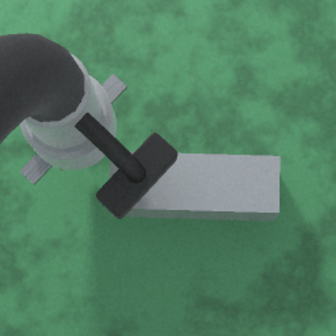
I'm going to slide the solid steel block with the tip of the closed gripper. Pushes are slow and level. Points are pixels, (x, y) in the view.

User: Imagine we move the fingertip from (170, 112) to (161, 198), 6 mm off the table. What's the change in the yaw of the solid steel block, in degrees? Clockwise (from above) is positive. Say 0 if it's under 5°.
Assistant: -38
